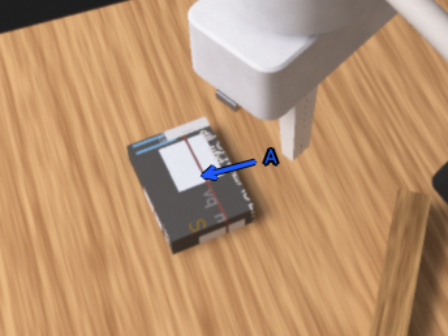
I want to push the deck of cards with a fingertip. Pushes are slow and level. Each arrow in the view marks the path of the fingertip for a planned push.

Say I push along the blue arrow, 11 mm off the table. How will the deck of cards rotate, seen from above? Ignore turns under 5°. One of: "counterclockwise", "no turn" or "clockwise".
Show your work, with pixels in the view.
The push goes from (253, 162) to (204, 175).
In the view, it goes mostly left.
The center of mass is at (189, 183).
The push's line passes through the center of mass.
Pushing left, through the center of mass, slides it with almost no turn.
Answer: no turn
